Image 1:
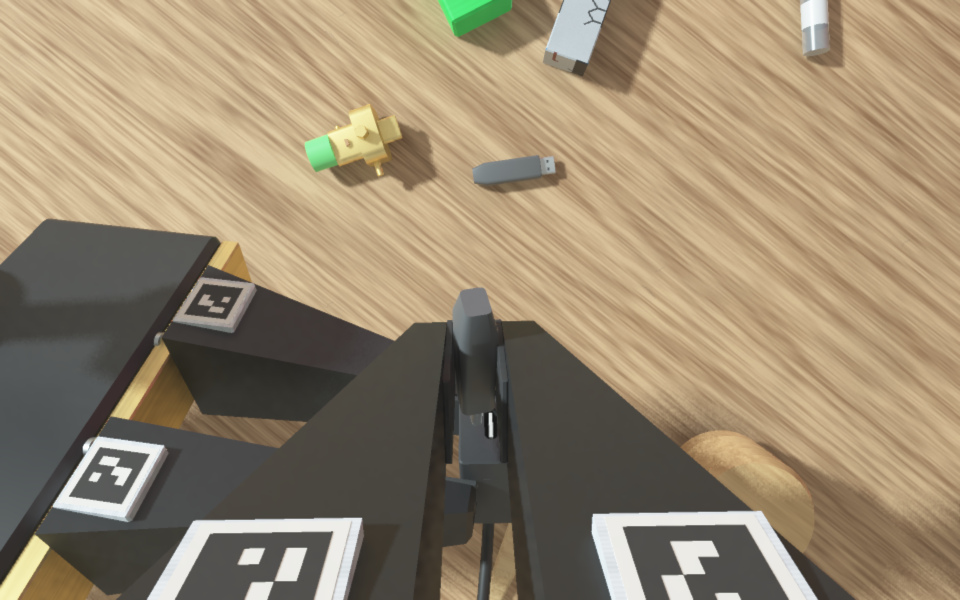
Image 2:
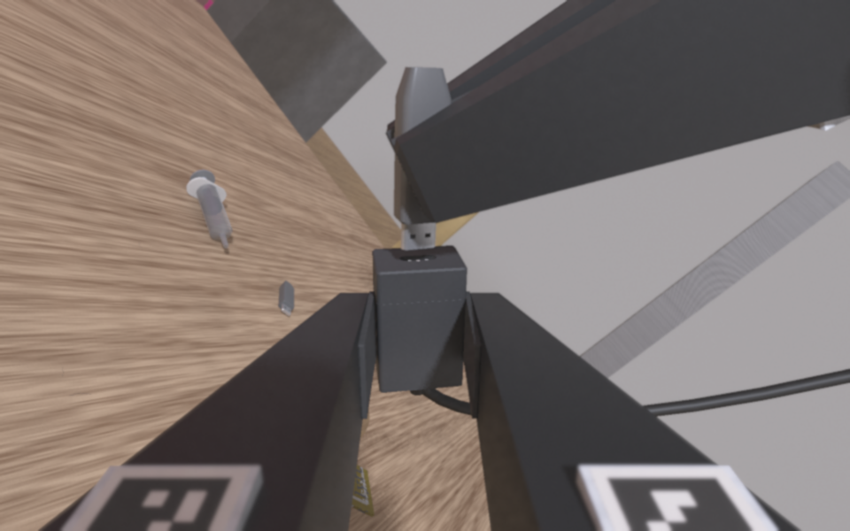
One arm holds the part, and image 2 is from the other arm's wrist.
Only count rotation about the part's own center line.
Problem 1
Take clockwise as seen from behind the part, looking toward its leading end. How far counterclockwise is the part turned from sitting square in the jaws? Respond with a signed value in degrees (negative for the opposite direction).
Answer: +12
